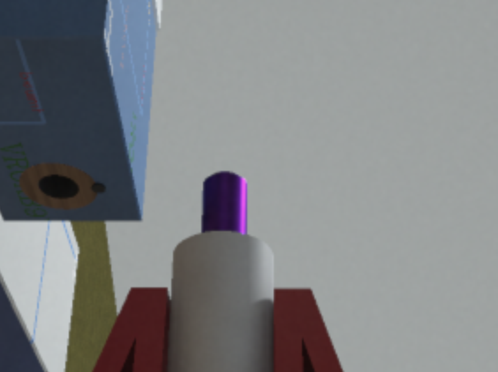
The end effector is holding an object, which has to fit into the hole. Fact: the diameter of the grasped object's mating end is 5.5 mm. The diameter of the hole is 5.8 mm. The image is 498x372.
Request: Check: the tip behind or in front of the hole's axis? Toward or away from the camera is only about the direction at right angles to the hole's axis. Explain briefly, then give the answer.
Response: Tip at (225, 180), hole at (58, 186)
Gap along the axis ≈ 8.8 mm
Pushed straight in, it lands at (226, 123)
Its miss has a component of 80.4 px toward the viewer
Scale that way ≈ 4.61 px/mm
Offset = 80.4 / 4.61 = 17.4 mm
So: In front

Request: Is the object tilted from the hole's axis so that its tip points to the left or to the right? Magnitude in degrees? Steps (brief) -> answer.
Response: Tip at (225, 180)
20 mm back along its center line: (221, 325)
If it were straight, that would be at (221, 323)
The difference has a component of 0.9 px to the right
At about 8.7 px/mm, that's 0.9 / 8.7 = 0.1 mm
Its tail end leans asin(0.1 / 20) = 0° that way
So: 0°

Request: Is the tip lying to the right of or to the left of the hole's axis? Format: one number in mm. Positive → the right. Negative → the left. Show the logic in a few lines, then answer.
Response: Tip at (225, 180), hole at (58, 186)
Gap along the axis ≈ 8.8 mm
Pushed straight in, it lands at (226, 123)
Its miss has a component of 162.0 px to the right
Scale that way ≈ 7.48 px/mm
Offset = 162.0 / 7.48 = 21.7 mm
So: +21.7

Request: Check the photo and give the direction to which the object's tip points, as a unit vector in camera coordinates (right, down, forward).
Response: [0.01, -0.91, 0.41]

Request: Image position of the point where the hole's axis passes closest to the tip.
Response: (52, 239)
